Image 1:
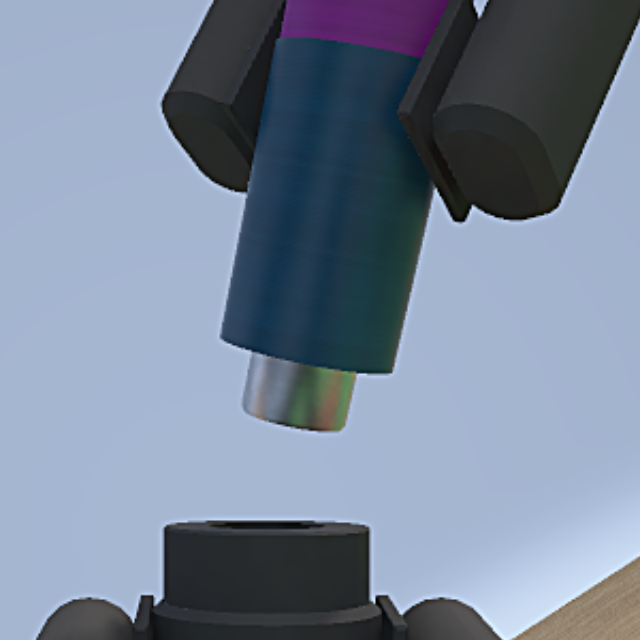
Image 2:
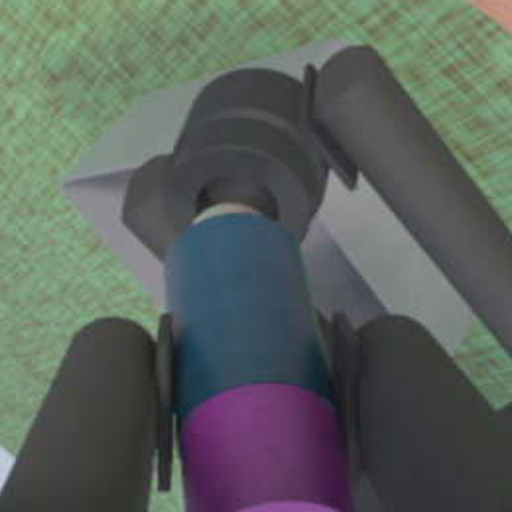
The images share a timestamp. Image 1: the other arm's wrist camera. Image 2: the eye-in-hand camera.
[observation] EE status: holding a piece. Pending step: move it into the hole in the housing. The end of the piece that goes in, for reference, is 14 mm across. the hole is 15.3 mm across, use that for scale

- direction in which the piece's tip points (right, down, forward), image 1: [-0.19, 0.95, 0.27]

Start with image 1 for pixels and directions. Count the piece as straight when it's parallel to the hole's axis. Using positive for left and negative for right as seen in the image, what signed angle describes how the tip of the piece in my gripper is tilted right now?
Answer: 11°

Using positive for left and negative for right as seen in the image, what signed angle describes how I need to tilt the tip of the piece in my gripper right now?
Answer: -11°
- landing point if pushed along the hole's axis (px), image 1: (291, 524)
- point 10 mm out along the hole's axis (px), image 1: (267, 448)
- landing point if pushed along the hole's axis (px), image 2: (242, 190)

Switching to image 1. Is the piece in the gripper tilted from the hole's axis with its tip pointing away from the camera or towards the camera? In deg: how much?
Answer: away, 11 degrees

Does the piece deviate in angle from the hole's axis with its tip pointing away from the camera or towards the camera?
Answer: away
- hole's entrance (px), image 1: (266, 525)
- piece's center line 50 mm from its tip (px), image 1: (376, 16)

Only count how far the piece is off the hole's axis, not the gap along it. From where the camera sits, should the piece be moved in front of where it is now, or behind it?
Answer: in front
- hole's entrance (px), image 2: (237, 210)
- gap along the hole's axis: 13.9 mm

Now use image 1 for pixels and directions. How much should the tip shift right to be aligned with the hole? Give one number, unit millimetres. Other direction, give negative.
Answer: -3.3

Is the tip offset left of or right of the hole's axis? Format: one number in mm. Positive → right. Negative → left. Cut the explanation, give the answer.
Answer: +3.3
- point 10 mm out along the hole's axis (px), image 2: (227, 242)
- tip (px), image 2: (228, 235)
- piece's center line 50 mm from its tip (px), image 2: (263, 466)
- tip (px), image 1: (292, 418)

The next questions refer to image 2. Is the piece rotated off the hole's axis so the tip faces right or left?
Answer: left

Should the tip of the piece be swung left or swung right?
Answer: It should be swung right.
